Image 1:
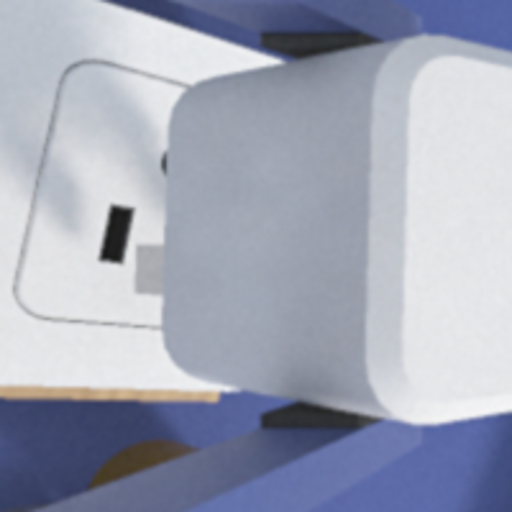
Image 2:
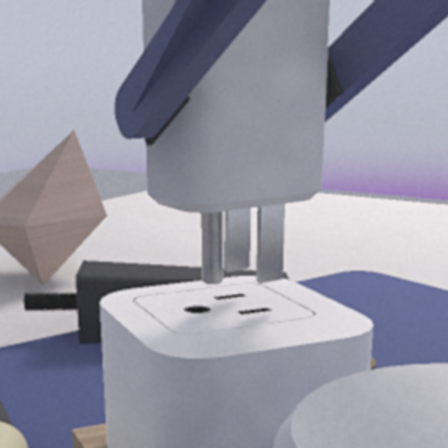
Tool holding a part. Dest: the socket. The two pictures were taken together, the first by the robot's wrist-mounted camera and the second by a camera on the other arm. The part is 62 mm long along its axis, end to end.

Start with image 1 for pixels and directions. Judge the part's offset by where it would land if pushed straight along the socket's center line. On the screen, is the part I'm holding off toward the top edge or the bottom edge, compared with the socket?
bottom
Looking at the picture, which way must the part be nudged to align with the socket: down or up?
Up
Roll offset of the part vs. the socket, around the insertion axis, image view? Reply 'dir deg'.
ccw 9
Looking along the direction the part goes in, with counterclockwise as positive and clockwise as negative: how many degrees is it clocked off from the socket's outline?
9°
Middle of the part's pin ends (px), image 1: [196, 230]
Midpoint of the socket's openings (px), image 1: [177, 205]
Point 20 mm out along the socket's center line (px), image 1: [250, 203]
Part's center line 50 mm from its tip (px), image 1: [421, 230]
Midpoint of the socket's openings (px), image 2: [221, 306]
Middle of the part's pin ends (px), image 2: [234, 278]
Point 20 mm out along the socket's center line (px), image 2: [221, 217]
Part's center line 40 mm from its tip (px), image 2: [235, 92]
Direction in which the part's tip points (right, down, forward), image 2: [0.01, 0.94, 0.34]
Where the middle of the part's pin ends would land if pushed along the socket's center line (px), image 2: [234, 304]
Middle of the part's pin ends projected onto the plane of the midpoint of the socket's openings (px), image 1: [176, 230]
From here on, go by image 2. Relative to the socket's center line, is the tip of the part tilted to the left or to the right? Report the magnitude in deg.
0°
